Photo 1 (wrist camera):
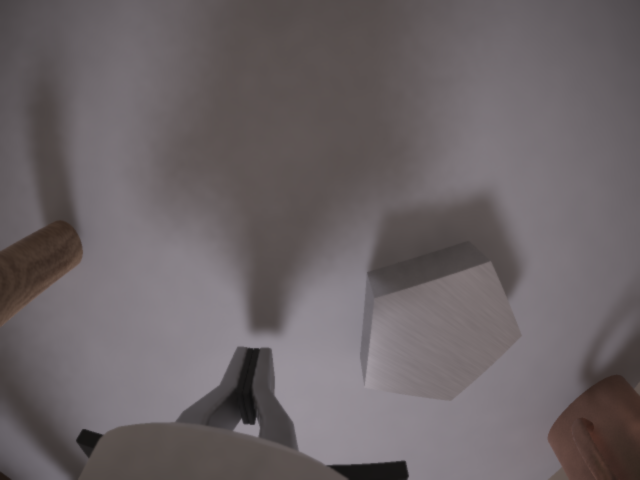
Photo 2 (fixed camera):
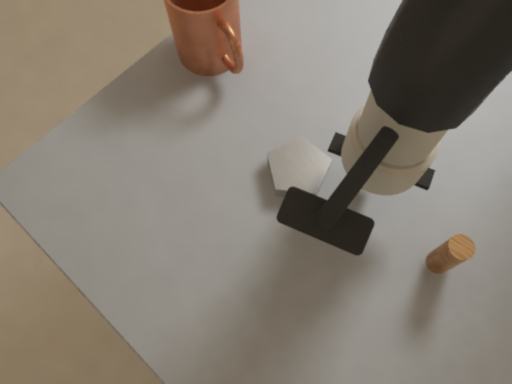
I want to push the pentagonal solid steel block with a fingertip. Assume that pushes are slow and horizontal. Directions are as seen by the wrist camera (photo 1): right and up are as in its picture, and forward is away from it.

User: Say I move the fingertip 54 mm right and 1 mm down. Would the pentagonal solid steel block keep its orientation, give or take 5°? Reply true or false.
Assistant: false

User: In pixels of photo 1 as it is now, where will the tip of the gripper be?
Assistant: (392, 364)

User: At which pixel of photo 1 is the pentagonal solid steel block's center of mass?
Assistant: (437, 329)
